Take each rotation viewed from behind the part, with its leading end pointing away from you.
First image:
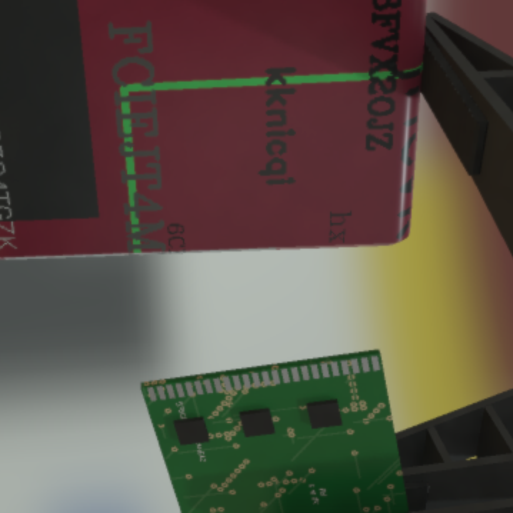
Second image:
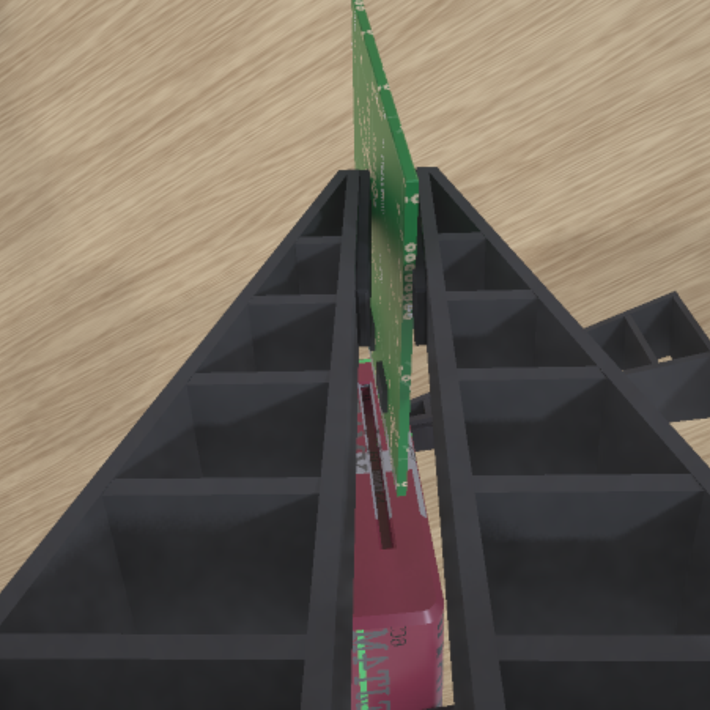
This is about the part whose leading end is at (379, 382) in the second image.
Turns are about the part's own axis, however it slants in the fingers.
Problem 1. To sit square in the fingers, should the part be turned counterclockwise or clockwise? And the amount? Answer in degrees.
8° clockwise
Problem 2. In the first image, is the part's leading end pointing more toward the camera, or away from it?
toward
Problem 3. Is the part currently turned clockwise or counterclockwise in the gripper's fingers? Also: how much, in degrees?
8° counterclockwise
